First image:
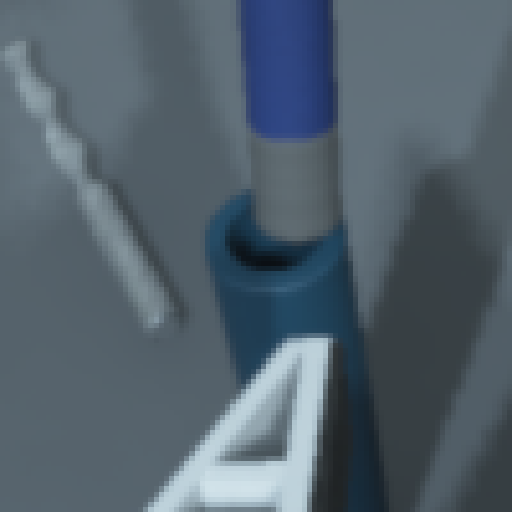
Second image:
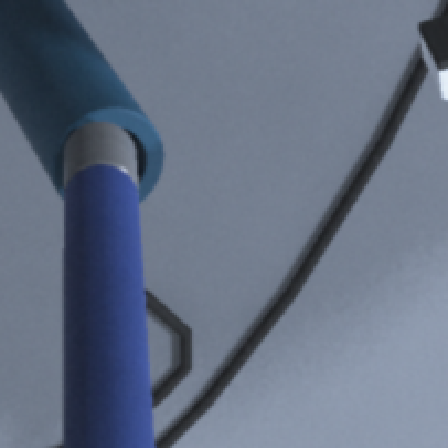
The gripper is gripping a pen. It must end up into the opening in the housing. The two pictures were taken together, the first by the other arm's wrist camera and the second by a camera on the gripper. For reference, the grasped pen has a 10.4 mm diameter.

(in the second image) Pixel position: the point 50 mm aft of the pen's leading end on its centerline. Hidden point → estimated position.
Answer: [105, 331]
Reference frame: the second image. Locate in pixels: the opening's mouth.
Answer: [109, 164]
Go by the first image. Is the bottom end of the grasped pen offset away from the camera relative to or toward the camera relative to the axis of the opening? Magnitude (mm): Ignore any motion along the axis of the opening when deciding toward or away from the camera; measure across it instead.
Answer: Away, 0.3 mm
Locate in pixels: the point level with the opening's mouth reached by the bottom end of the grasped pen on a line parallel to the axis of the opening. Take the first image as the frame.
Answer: [300, 227]
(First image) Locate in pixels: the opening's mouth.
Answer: [274, 234]
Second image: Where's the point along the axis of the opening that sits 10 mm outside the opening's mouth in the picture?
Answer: [127, 193]
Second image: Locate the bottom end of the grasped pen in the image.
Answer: [99, 152]
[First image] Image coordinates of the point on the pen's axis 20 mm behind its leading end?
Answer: [290, 76]
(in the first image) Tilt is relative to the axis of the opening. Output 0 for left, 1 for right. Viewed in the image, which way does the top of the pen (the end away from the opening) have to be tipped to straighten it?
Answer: 0
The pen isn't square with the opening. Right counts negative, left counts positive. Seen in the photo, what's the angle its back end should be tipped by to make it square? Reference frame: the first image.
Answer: 6°
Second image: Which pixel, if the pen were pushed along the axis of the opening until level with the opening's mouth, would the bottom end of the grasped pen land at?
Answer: [97, 149]
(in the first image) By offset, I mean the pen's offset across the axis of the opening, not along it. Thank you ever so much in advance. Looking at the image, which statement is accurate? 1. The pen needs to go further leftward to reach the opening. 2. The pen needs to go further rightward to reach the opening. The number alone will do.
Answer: 1
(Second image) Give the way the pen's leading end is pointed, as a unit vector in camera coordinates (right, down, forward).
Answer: [-0.02, -0.63, 0.77]
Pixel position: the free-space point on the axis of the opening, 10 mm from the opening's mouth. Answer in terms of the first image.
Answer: [263, 178]
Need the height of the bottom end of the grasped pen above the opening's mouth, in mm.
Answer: 1.2 mm
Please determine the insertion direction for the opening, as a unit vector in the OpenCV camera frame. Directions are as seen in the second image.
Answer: [-0.27, -0.60, 0.76]
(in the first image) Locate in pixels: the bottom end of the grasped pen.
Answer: [298, 221]
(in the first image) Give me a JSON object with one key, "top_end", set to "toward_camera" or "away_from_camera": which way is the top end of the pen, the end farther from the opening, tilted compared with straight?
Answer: {"top_end": "away_from_camera"}
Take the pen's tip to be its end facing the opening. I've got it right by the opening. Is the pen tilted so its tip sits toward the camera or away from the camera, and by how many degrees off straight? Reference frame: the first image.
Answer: Tip toward the camera, 13°
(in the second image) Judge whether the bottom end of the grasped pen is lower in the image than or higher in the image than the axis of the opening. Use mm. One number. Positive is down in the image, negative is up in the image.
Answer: -2.6
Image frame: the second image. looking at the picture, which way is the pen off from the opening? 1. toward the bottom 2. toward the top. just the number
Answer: 2
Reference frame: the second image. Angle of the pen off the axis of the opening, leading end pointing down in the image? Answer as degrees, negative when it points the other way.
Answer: -1
